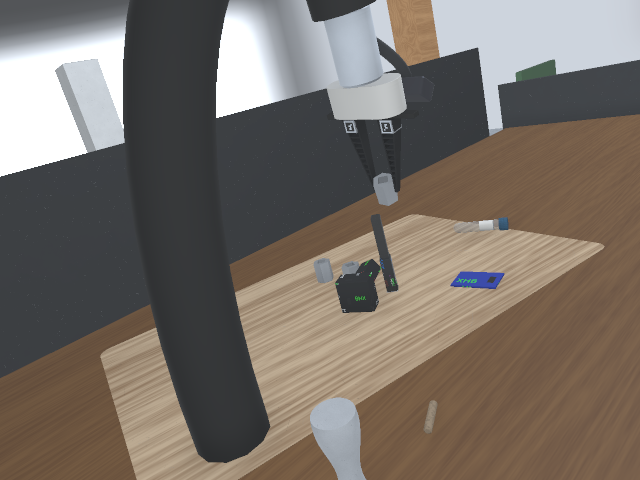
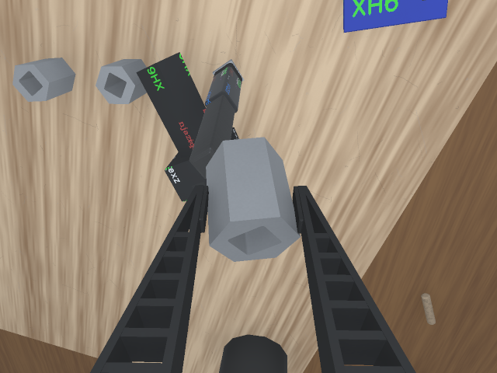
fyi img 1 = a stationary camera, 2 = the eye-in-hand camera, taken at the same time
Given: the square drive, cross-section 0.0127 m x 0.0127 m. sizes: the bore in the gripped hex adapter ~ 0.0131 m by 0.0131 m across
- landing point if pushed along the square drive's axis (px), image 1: (391,212)
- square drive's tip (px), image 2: (207,165)
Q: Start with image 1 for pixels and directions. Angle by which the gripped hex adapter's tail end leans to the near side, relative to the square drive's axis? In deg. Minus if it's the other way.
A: +17
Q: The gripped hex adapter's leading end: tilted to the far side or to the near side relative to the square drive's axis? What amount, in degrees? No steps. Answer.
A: far side, 17°
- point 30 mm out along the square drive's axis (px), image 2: (197,208)
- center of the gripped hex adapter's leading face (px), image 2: (244,162)
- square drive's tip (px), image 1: (374,215)
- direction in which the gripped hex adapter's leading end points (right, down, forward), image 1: [0.32, 0.67, 0.67]
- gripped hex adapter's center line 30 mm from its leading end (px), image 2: (253,231)
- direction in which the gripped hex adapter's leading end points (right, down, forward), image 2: [-0.09, -0.78, 0.62]
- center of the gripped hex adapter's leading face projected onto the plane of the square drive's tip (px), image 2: (246,137)
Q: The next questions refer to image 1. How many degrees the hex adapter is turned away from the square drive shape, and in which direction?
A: 2° clockwise
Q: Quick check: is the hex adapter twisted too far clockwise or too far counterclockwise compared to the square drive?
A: clockwise
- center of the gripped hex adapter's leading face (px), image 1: (388,198)
